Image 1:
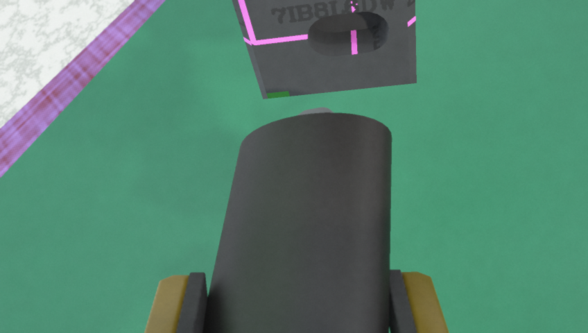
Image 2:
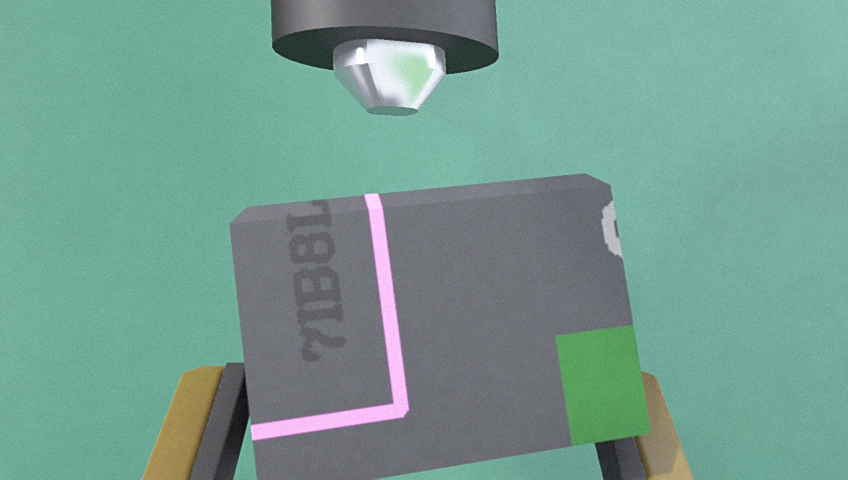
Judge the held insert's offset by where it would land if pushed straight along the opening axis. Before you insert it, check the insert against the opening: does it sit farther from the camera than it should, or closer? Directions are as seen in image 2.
Farther

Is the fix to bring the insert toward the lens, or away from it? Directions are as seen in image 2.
Toward the lens, 6.7 mm.

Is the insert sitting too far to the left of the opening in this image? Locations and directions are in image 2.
No

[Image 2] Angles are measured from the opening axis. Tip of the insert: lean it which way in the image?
Right

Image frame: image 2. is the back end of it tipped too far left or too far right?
right
